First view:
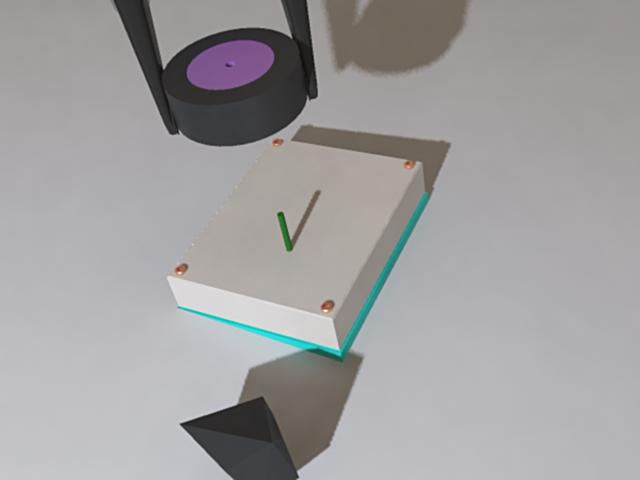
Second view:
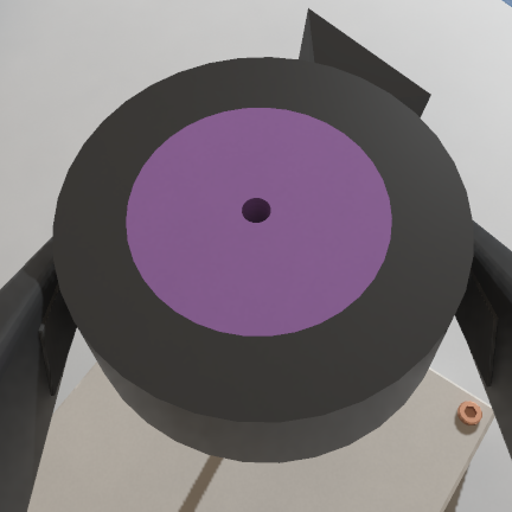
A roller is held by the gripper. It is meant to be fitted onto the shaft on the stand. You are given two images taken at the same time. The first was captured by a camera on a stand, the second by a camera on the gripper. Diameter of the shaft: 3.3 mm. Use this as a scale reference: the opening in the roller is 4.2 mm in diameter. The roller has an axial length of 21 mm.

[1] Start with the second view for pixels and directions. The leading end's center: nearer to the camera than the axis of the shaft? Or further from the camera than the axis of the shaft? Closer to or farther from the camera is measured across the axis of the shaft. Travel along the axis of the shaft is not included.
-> Nearer
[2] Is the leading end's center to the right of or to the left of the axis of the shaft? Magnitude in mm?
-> 4.2 mm right
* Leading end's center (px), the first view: [241, 106]
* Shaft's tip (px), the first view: [280, 214]
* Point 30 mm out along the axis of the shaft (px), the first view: [267, 166]
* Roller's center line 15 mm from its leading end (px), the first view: [233, 77]
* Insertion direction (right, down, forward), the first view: [0.16, 0.71, 0.68]
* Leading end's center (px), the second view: [259, 276]
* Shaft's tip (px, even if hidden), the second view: [245, 368]
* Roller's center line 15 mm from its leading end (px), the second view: [257, 232]
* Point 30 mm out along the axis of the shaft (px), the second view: [239, 318]
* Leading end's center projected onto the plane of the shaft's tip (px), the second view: [265, 391]
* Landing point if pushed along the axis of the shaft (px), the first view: [269, 208]
